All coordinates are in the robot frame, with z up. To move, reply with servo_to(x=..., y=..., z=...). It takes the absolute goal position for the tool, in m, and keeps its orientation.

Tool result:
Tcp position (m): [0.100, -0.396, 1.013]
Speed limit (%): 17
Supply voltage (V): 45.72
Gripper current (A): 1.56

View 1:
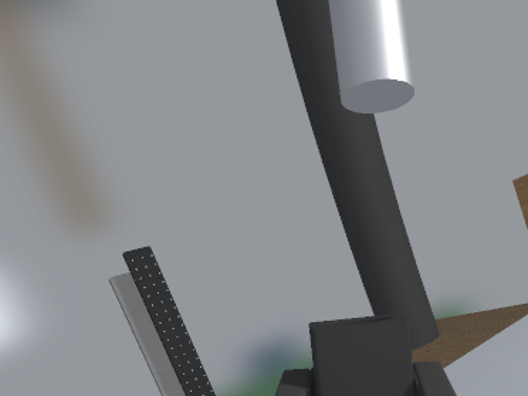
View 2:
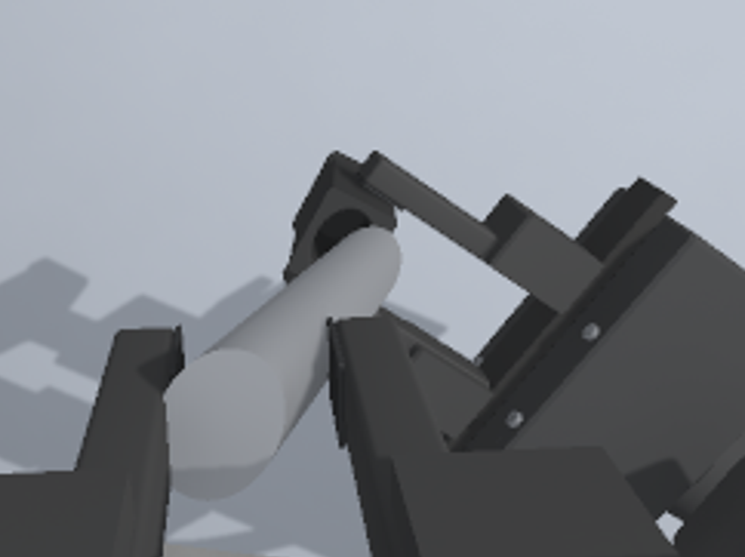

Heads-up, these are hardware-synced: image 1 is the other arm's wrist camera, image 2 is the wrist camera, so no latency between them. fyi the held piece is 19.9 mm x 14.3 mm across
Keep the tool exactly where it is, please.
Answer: servo_to(x=0.100, y=-0.396, z=1.013)
